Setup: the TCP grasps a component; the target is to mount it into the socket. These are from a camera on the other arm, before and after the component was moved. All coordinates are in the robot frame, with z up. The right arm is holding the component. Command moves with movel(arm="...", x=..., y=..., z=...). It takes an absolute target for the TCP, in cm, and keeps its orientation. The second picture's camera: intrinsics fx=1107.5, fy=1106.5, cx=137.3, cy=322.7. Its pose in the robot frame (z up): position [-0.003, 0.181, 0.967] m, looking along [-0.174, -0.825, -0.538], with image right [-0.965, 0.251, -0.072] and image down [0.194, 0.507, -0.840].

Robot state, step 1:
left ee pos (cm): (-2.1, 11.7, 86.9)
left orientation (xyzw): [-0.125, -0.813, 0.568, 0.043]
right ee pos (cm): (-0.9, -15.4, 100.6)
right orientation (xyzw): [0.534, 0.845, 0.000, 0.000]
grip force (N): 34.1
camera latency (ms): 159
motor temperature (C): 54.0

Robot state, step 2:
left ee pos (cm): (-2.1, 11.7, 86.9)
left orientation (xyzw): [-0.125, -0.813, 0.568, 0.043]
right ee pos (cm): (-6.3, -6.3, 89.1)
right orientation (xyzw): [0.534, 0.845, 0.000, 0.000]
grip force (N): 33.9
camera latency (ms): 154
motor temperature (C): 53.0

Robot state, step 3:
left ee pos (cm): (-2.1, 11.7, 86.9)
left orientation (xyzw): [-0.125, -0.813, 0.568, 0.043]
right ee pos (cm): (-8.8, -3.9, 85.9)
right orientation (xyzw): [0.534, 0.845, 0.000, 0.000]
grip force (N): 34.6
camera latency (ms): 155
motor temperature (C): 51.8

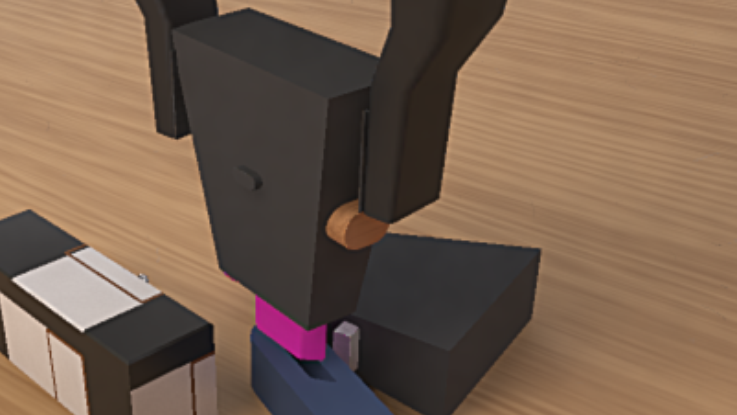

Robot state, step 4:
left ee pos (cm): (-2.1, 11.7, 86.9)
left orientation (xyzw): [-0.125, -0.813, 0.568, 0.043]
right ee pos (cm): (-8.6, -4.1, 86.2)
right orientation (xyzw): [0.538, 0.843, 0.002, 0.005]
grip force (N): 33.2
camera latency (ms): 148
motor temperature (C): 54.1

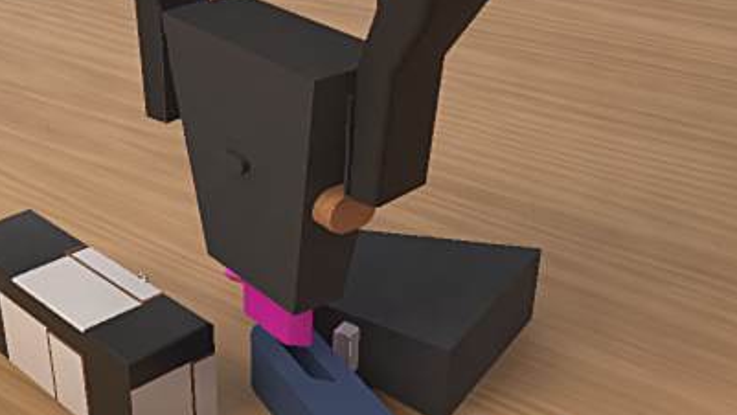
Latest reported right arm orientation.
[0.538, 0.843, 0.002, 0.005]
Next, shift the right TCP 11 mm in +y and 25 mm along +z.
movel(arm="right", x=-8.6, y=-3.0, z=88.7)
